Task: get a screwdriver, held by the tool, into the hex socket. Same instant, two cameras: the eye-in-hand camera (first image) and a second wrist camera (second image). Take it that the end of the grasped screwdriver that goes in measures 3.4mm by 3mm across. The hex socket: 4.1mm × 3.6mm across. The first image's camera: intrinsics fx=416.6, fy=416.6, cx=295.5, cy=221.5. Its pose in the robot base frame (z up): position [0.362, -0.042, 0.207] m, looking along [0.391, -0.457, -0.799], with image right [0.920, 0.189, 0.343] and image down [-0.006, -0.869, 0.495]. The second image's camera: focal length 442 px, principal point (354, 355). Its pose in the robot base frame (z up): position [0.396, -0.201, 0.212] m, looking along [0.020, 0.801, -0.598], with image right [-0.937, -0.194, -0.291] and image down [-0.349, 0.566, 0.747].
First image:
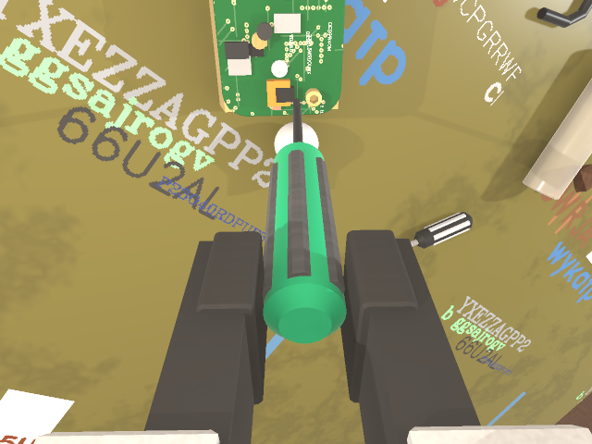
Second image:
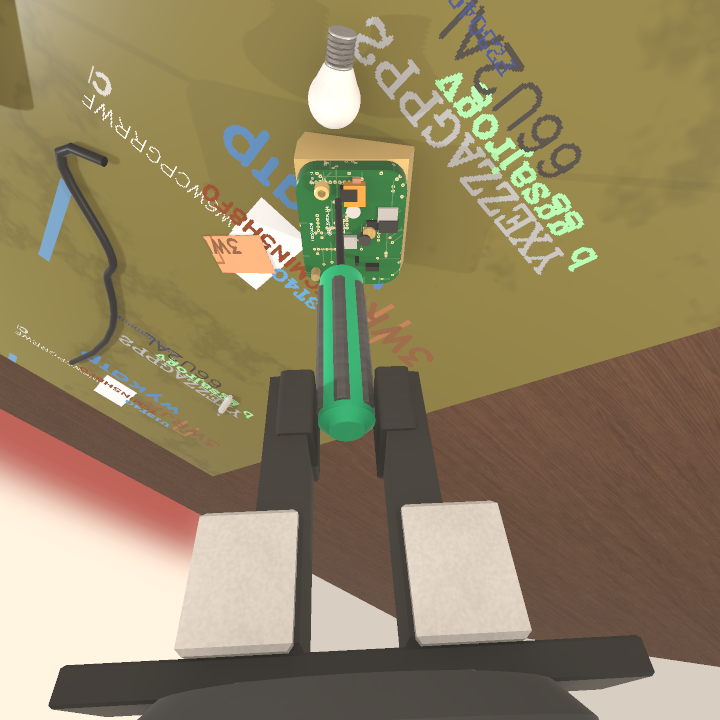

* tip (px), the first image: (296, 101)
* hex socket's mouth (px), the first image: (313, 99)
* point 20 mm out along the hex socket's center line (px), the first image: (319, 113)
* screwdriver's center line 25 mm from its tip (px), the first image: (297, 124)
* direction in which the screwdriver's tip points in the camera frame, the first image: [-0.01, -0.57, 0.82]
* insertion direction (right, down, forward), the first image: [-0.07, -0.53, 0.85]
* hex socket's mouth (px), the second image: (321, 193)
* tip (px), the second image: (338, 200)
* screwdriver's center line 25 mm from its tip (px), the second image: (339, 231)
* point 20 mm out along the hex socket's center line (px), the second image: (318, 219)
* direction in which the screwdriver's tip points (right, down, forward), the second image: [-0.04, -0.74, 0.67]
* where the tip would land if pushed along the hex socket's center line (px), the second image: (338, 194)
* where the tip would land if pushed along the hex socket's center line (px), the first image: (295, 98)

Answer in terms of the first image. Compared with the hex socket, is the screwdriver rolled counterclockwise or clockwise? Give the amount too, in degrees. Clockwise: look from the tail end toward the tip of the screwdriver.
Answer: Hard to tell from this view: somewhere between 5° clockwise and 25° counterclockwise. A closer look or another angle would help.

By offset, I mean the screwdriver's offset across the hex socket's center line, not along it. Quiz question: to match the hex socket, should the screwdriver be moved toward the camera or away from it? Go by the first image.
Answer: Away from it

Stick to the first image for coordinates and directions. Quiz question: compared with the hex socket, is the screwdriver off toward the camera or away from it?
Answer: Toward it

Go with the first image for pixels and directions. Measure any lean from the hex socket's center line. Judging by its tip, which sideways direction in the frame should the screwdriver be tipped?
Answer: Left

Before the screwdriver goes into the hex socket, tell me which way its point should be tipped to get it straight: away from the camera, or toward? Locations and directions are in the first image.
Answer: Away

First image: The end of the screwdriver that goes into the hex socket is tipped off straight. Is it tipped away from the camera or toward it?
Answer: toward

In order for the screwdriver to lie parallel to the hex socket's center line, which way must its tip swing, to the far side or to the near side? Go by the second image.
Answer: near side
